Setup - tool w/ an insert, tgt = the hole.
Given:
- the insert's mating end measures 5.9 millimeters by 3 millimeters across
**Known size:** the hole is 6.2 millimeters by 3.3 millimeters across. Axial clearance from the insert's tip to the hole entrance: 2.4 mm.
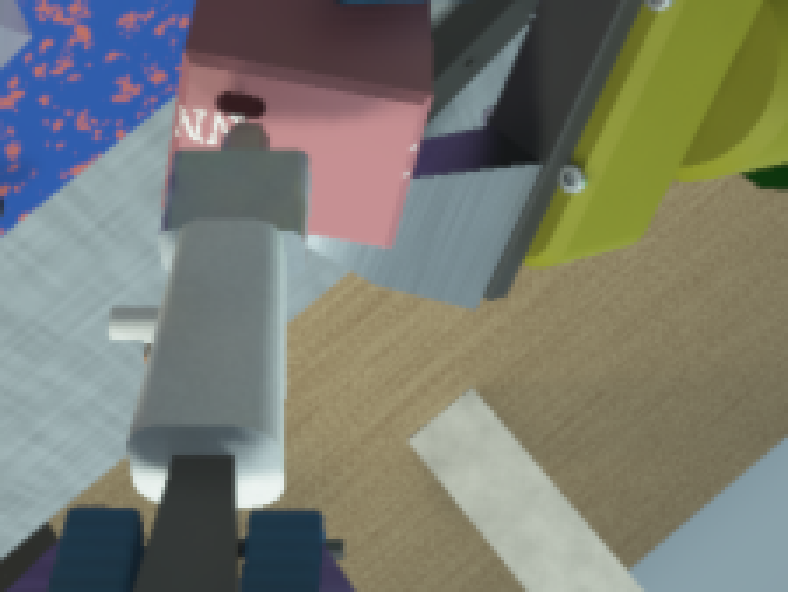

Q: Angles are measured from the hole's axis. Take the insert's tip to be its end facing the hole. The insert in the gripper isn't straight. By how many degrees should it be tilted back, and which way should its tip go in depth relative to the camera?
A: 9°, tip away from the camera
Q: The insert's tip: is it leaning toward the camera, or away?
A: toward
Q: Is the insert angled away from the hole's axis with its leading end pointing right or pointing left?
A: left
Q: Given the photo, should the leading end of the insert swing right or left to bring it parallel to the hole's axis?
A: right
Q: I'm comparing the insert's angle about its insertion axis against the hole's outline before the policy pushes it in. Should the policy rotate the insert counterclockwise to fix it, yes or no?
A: No.
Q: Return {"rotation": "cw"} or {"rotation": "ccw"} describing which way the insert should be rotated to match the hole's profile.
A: {"rotation": "cw"}
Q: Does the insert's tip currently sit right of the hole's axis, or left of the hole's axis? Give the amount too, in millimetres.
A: right, 1.3 mm
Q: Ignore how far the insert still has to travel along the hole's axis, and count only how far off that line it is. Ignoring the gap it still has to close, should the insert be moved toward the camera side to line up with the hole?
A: Yes
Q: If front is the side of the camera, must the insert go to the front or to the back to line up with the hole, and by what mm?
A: To the front, 1.4 mm.
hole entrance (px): (240, 105)
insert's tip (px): (247, 127)
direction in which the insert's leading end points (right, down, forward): [0.04, -0.71, 0.71]
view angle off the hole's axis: 33°
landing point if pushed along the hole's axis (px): (249, 116)
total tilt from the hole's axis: 9°
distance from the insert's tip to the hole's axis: 1.9 mm
